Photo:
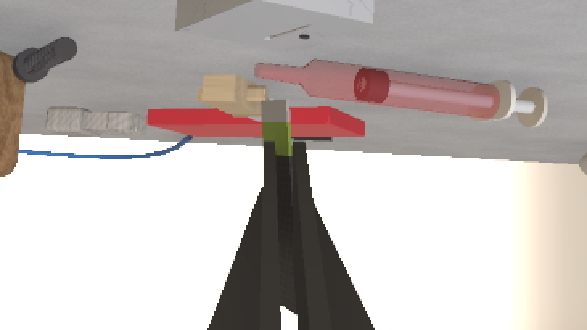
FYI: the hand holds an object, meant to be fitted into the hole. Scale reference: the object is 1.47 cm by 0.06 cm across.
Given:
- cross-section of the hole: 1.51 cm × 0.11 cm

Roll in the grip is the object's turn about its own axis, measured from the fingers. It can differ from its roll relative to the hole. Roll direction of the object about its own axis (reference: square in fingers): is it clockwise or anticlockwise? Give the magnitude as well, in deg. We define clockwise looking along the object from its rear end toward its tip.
Clockwise, 18°

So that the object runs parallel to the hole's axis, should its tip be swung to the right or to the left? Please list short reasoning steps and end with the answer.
Tip at (274, 100)
30 mm back along its center line: (282, 264)
If it were straight, that would be at (265, 266)
The difference has a component of 17.0 px to the right
At about 5.54 px/mm, that's 17.0 / 5.54 = 3.1 mm
Its rear end leans asin(3.1 / 30) = 6° that way, so its tip points to the left
Final answer: Right

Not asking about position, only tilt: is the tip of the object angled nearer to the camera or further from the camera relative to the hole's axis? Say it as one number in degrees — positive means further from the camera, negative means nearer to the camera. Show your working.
If it were straight, the object would be seen about 81° from end-on
It's seen about 90° from end-on
Its rear end leans 90 - 81 = 9° further from the camera, so its tip points nearer to the camera
Final answer: -9

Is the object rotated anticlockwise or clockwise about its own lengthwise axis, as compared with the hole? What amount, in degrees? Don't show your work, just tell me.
Anticlockwise, 13°

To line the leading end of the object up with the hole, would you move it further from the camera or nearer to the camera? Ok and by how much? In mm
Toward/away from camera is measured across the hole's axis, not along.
Further, 1.1 mm

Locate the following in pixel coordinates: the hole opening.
(288, 32)

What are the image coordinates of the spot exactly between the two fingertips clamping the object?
(282, 175)

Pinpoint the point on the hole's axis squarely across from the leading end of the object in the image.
(285, 101)

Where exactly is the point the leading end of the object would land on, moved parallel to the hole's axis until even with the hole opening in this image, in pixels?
(277, 30)

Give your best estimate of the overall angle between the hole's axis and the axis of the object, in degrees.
10°
